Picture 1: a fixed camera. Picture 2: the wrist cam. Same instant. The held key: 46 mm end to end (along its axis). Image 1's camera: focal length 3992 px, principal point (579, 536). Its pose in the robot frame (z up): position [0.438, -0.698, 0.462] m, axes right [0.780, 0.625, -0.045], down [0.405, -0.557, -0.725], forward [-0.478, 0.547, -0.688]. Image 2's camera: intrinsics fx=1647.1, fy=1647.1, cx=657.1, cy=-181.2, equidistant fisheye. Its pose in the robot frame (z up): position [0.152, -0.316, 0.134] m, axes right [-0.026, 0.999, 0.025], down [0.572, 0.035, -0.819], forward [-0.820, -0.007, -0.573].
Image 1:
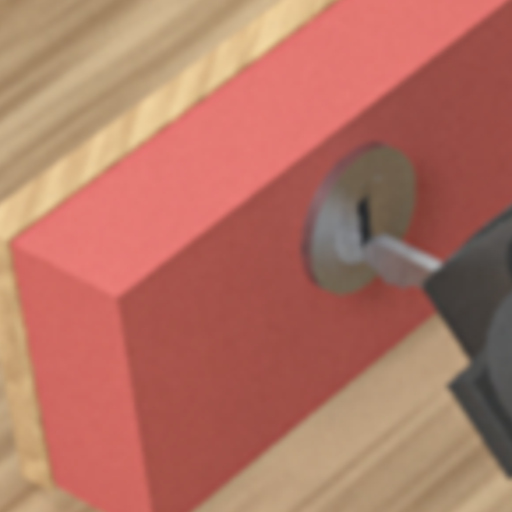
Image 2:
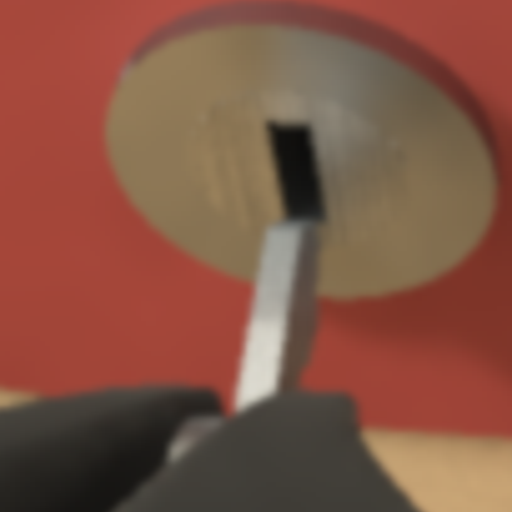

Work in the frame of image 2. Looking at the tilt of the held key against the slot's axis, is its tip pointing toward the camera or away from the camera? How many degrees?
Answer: toward, 2 degrees

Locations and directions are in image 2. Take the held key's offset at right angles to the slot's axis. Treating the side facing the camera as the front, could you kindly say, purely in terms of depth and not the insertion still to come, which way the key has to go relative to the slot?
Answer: Toward the front
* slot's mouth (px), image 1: (364, 221)
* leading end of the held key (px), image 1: (366, 250)
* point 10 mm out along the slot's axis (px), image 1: (411, 244)
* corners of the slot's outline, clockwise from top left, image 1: (355, 203), (367, 193), (372, 239), (360, 248)
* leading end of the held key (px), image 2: (301, 232)
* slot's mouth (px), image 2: (297, 173)
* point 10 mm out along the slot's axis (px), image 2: (267, 294)
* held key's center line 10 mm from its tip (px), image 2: (281, 357)
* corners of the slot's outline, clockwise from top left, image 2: (265, 120), (311, 123), (328, 222), (284, 219)
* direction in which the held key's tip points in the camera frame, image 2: [-0.01, -0.62, 0.79]
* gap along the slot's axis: 0.3 mm
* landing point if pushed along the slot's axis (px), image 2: (302, 229)
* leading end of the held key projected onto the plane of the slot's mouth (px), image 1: (365, 249)

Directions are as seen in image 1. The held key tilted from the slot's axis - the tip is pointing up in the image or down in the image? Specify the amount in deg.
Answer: 0 degrees

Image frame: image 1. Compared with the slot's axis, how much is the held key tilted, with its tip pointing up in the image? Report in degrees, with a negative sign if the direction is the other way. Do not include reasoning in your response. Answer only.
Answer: 0
